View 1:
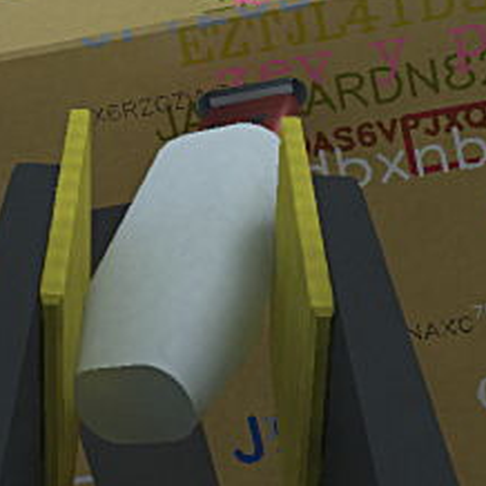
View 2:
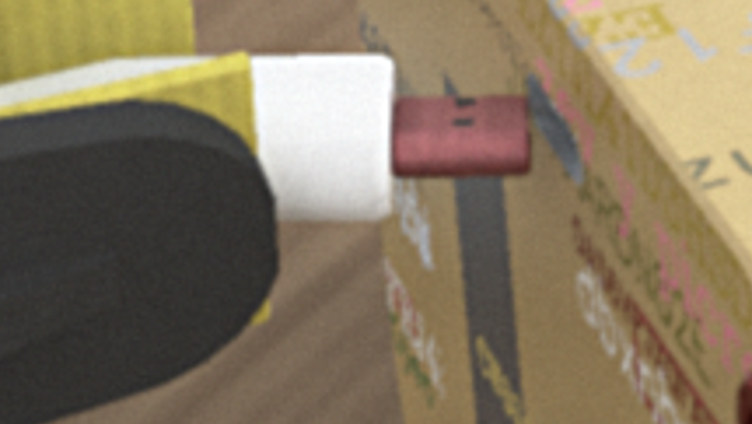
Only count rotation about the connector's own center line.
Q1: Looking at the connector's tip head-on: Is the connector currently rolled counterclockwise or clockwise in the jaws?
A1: clockwise

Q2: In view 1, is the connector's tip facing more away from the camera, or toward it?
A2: away

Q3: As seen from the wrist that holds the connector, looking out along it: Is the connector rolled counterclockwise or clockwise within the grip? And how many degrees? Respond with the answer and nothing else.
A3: counterclockwise, 27°

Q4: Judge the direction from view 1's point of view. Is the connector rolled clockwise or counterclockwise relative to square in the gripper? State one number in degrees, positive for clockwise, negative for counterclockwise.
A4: -27
